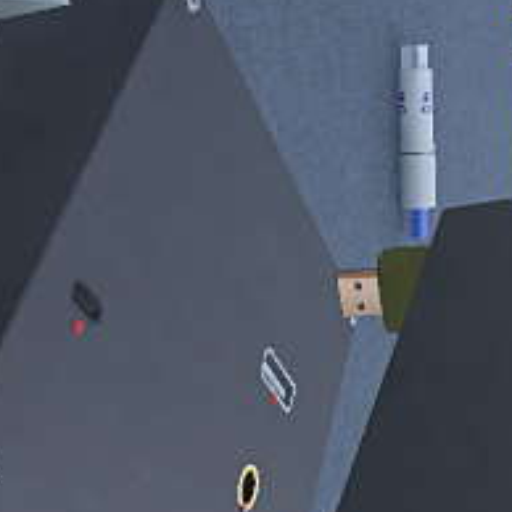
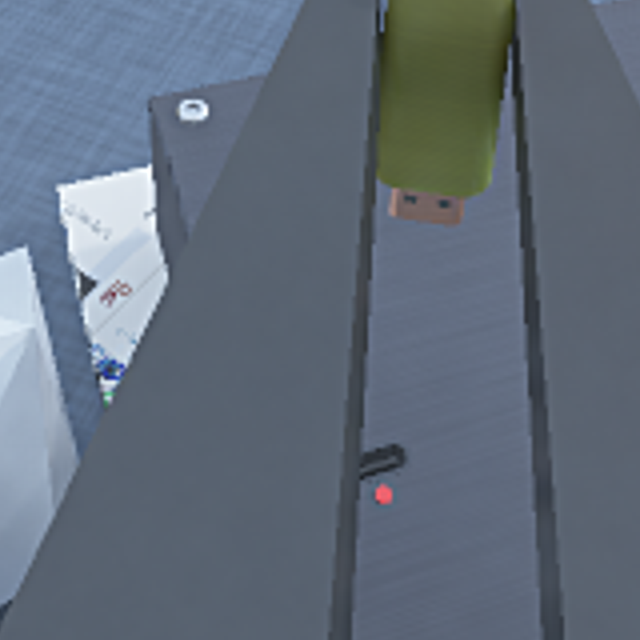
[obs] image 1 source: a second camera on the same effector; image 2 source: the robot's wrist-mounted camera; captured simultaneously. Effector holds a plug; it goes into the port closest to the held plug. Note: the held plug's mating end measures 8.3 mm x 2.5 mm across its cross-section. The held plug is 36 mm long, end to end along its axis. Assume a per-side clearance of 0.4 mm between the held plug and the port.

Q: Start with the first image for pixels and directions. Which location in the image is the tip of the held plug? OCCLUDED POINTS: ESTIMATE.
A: [340, 293]

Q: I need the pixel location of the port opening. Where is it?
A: [87, 302]

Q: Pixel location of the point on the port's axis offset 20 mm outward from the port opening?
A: [206, 304]

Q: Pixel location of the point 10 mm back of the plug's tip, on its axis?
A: [402, 289]

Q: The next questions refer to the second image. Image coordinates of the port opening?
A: [371, 463]

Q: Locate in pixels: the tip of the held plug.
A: [425, 215]

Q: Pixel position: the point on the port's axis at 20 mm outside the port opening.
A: [380, 371]

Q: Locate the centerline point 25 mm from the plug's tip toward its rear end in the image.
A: [447, 37]

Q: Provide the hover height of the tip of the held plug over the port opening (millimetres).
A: 38.2 mm

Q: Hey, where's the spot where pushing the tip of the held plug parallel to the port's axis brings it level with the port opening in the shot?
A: [404, 405]

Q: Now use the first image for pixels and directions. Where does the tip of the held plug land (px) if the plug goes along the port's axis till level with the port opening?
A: [119, 290]

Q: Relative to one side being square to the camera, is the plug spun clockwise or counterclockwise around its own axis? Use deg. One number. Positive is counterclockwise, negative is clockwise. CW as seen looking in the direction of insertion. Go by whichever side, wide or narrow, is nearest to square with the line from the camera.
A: 30

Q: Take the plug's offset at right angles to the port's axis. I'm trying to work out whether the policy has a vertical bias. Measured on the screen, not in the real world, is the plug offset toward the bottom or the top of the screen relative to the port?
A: Top

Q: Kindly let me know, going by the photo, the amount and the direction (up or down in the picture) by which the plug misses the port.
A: Up, 2.0 mm

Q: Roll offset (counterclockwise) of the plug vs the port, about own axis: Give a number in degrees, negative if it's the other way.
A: -27

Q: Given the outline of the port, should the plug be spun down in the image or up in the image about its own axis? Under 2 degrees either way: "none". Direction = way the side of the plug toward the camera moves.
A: Down

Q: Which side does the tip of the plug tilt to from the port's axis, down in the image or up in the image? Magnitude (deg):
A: Down, 4 degrees

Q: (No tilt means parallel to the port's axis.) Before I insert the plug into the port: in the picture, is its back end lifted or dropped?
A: Lifted

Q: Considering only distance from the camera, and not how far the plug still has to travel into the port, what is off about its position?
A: It is too far from the camera

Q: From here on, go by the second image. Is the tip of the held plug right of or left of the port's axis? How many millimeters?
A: Right, 3.3 mm

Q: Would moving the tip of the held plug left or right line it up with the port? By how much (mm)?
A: Left, 3.3 mm
